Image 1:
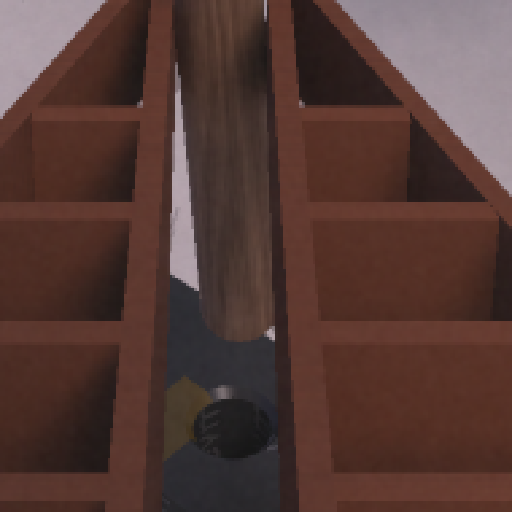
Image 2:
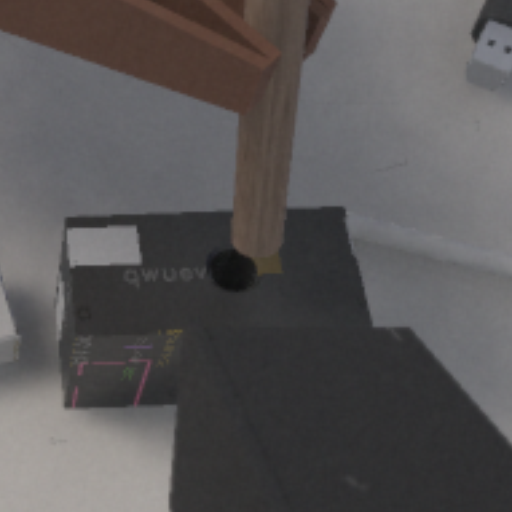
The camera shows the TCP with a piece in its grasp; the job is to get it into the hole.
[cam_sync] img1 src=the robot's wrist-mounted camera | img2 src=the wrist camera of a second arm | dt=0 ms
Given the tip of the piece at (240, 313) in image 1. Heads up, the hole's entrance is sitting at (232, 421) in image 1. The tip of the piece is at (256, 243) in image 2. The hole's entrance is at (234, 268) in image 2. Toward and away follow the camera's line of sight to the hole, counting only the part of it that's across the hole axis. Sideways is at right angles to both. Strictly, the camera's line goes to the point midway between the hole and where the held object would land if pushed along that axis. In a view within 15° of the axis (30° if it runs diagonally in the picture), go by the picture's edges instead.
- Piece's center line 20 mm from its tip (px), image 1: (230, 181)
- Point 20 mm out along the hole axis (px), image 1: (233, 261)
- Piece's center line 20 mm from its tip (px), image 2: (264, 150)
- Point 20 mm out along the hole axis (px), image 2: (261, 206)
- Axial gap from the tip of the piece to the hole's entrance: 12 mm
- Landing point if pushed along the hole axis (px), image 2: (240, 278)
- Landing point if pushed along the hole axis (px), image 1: (239, 407)
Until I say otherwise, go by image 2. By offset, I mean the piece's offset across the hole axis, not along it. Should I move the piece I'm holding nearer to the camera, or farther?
I should move it farther.
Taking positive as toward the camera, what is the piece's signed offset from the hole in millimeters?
+1 mm
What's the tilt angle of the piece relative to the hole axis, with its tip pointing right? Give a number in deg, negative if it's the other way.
+12
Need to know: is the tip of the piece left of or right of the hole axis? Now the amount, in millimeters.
Right, 2 mm
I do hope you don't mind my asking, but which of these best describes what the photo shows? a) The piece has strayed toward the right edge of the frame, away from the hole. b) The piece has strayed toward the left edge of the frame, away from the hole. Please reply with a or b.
a
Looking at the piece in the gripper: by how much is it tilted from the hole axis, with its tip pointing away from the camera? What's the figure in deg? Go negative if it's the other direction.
-7
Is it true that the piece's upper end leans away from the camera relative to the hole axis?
Yes
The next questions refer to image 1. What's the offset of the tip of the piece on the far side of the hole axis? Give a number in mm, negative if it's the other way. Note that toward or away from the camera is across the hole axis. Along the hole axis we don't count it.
+2
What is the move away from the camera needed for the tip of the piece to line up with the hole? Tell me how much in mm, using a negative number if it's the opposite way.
-2
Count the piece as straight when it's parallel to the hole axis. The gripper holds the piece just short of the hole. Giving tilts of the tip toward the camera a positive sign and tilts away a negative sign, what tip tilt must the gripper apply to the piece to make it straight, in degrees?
+14°
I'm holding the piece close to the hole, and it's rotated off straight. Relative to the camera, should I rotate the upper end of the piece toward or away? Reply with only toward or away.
away
